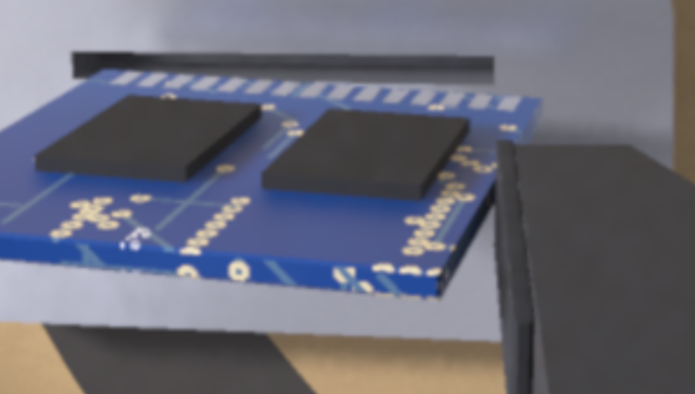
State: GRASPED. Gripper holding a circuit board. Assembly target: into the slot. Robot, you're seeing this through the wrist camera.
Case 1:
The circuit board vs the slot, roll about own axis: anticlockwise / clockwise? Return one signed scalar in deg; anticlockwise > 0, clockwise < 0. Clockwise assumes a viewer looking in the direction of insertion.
-2

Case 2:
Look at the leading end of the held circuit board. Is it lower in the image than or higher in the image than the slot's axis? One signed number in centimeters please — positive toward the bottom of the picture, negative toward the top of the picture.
0.01

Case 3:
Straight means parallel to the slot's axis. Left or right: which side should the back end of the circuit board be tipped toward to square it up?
Right

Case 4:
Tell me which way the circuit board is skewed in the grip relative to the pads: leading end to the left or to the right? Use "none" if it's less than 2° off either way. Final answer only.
Right

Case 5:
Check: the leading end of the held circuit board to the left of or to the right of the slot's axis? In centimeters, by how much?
Right, 0.47 cm

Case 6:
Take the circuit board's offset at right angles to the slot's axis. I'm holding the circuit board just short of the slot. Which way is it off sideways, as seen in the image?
Right.

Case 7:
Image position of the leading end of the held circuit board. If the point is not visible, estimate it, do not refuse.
(317, 93)

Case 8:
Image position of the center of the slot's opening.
(278, 67)

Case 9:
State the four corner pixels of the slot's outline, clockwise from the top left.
(70, 51), (494, 55), (495, 85), (72, 79)

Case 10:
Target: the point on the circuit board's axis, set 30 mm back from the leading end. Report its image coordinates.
(168, 227)

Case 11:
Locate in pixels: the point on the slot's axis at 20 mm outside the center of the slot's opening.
(201, 138)

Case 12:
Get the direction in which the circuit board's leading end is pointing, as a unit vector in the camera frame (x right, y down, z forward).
[0.21, -0.22, 0.95]

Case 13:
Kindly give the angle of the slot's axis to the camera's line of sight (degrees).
20°

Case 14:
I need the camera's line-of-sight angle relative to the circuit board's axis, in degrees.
22°

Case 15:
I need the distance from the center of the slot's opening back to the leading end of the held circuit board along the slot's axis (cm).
0.69 cm

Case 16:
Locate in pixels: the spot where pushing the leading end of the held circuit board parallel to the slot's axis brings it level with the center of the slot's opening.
(338, 71)

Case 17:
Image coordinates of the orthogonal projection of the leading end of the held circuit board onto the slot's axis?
(254, 89)
